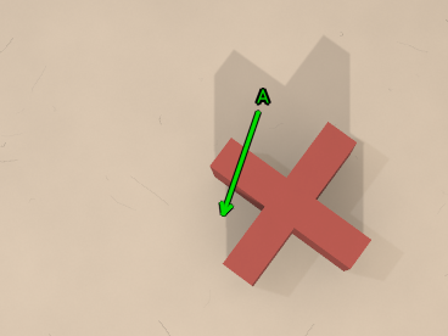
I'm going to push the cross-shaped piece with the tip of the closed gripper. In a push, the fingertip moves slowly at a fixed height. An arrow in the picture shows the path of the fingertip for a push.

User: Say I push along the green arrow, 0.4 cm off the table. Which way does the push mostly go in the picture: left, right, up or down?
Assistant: down

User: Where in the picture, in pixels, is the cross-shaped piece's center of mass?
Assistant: (289, 206)

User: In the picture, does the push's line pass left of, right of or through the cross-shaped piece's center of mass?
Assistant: Left of it

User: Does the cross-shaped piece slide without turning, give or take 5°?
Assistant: No.
